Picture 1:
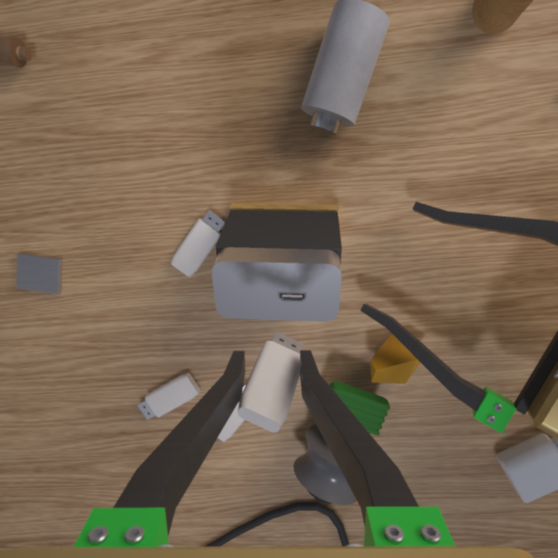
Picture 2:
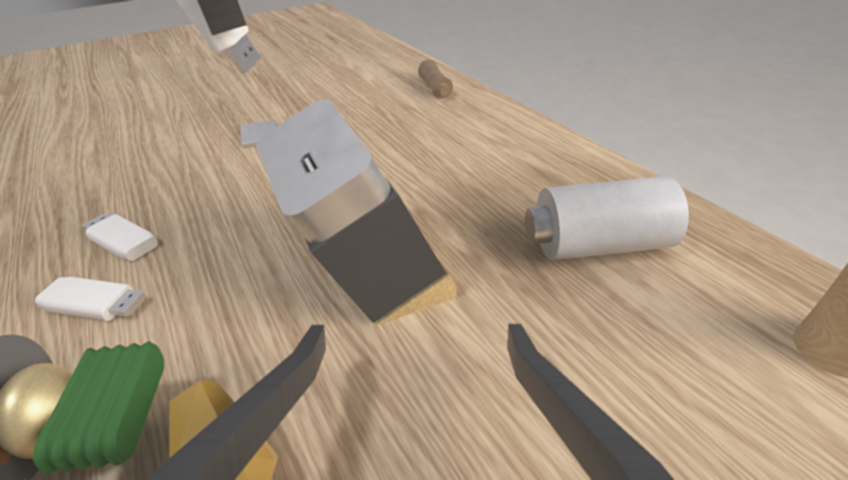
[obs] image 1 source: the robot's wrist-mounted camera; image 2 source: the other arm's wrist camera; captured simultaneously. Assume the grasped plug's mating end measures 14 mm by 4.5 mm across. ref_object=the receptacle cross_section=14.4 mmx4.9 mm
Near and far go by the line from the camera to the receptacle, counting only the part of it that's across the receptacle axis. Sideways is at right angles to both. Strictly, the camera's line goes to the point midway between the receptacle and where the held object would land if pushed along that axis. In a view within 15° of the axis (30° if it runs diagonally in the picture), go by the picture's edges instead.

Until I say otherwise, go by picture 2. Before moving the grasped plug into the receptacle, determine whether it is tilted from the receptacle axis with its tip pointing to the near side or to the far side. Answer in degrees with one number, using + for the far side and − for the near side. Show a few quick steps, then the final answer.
If it were straight, the grasped plug would be seen about 73° from end-on
It's seen about 83° from end-on
Its back end leans 83 - 73 = 10° to the far side, so its tip points to the near side
So: -10
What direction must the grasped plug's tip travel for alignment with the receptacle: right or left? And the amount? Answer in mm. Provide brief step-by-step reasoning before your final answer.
Tip at (250, 66), receptacle at (308, 163)
Gap along the axis ≈ 41.8 mm
Pushed straight in, it lands at (316, 157)
Its miss has a component of 10.0 px right
Scale that way ≈ 2.55 px/mm
Offset = 10.0 / 2.55 = 3.9 mm
So: 3.9 mm left
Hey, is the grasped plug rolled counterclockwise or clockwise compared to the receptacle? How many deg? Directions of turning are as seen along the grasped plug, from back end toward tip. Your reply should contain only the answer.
21° clockwise
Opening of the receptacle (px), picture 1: (292, 296)
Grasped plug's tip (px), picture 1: (288, 340)
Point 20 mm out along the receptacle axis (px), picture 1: (290, 318)
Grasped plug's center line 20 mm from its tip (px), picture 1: (277, 369)
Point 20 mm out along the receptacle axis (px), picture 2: (278, 123)
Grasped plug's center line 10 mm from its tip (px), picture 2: (231, 39)
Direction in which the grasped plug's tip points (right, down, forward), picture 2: [0.45, 0.71, 0.53]
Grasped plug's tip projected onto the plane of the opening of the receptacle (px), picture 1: (292, 291)
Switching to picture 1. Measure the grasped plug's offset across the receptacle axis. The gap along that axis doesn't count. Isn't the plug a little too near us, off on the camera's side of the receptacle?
Yes
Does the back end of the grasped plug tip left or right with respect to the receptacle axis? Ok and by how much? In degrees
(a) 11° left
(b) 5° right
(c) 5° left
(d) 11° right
a
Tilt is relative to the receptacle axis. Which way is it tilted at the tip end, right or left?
right
